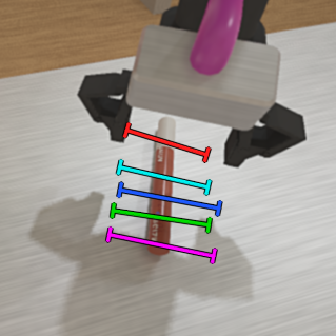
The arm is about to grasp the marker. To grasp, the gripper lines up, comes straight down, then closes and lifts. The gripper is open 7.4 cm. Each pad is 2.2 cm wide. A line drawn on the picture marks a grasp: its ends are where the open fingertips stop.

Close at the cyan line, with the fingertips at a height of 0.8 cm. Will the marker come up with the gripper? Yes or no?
Yes
